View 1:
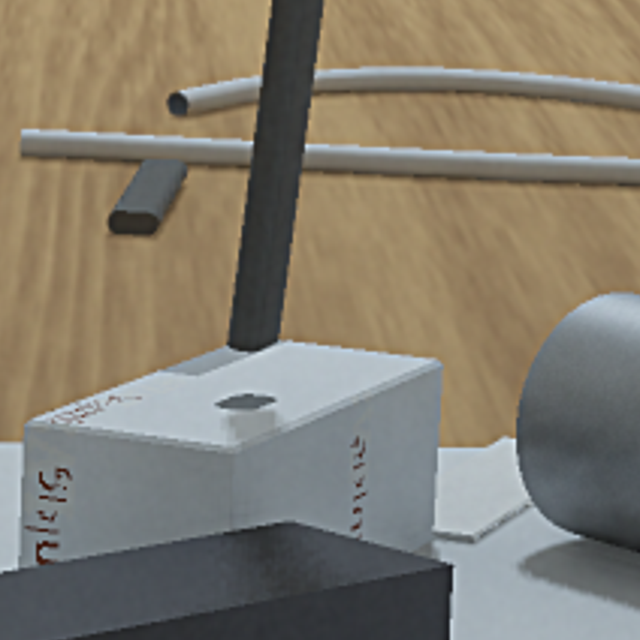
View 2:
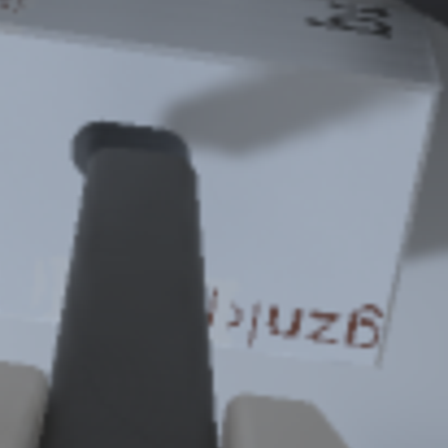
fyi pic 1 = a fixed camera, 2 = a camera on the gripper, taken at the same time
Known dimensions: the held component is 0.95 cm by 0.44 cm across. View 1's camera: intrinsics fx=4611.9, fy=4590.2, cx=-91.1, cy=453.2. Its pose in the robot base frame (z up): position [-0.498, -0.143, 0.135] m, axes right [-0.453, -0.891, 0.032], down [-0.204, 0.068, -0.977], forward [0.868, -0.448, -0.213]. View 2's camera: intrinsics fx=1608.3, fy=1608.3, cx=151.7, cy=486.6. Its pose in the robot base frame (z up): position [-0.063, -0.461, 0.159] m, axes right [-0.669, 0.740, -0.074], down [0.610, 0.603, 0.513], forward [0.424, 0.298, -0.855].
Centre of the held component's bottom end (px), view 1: (252, 342)

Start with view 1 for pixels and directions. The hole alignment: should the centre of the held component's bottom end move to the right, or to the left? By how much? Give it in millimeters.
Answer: Left, 0.5 mm

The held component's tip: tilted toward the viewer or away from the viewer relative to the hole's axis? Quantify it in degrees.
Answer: Away, 5.4 degrees
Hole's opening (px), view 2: (130, 155)

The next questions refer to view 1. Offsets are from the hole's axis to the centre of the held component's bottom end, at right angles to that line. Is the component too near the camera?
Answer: Yes

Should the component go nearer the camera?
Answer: No
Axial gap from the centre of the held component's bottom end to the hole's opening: 7.9 mm
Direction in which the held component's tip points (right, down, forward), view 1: [-0.10, 0.95, 0.31]
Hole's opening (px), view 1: (246, 402)
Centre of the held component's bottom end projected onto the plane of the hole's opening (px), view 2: (148, 145)

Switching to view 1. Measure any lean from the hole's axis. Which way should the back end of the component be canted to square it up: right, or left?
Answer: It should be canted left.

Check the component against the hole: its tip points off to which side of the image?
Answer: Left
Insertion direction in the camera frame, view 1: [-0.03, 0.98, 0.21]
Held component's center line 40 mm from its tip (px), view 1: (294, 28)
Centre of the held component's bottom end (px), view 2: (141, 176)
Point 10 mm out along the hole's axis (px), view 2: (120, 195)
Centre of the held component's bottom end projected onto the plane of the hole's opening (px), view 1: (249, 405)
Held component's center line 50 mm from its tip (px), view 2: (131, 396)
